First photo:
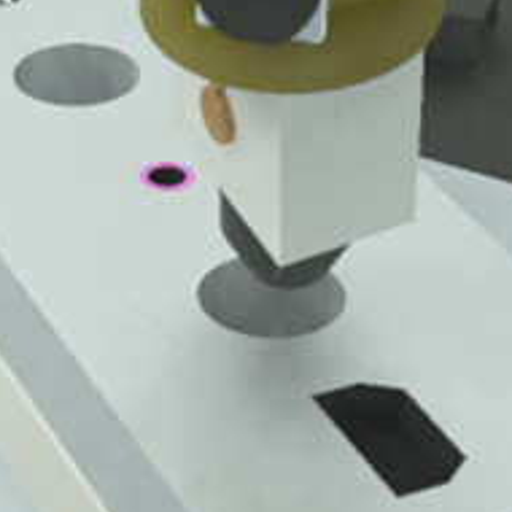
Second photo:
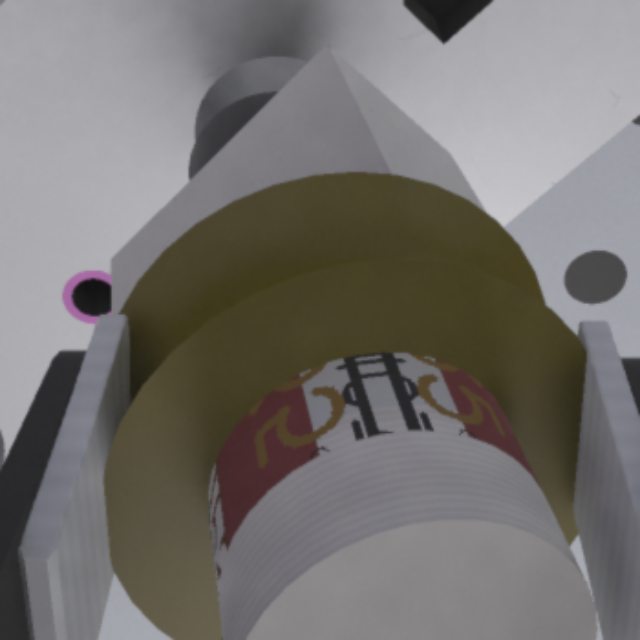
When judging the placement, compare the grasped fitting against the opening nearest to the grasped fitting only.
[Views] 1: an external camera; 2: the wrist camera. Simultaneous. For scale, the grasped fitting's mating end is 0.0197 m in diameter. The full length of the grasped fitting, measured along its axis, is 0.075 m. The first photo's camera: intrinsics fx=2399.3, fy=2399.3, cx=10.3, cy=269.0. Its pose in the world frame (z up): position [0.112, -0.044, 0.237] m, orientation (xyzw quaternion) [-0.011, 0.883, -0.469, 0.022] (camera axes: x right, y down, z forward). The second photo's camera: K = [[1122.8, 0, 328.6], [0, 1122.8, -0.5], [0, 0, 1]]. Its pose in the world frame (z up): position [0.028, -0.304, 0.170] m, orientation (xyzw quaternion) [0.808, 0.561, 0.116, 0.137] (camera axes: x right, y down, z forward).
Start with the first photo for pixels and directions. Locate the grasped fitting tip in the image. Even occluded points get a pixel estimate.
x=289, y=261
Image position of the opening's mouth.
x=271, y=295
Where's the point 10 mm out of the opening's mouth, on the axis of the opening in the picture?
x=273, y=236
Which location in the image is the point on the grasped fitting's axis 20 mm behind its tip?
x=289, y=153
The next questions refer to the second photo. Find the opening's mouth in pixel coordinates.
x=277, y=132
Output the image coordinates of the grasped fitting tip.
x=263, y=137
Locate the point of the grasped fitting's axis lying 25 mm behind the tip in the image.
x=294, y=245
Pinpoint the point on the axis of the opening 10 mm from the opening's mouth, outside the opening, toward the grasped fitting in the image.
x=276, y=170
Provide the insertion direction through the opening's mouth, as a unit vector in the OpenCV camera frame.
[-0.03, -0.35, 0.94]
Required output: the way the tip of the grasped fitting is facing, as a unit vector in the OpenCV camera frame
[-0.19, -0.33, 0.92]
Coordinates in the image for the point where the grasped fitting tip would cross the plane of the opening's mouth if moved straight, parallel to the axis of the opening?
x=264, y=118
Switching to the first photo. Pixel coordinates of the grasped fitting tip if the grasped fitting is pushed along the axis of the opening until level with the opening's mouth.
x=288, y=291
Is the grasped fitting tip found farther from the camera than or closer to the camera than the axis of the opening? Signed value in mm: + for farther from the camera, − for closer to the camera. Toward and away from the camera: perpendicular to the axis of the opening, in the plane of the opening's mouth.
1
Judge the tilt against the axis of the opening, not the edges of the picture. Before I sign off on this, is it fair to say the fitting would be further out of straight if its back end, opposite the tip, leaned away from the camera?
No
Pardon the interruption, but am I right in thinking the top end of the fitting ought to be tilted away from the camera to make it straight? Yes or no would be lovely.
Yes
